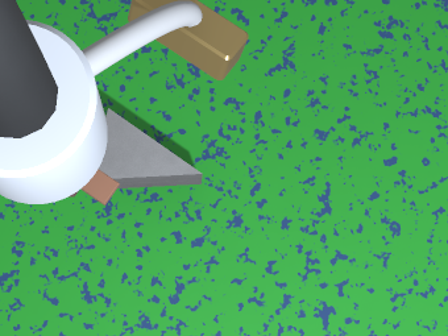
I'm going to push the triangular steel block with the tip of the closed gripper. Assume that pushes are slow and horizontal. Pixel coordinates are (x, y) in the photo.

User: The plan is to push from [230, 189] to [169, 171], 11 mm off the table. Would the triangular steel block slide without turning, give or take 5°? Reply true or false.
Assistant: true
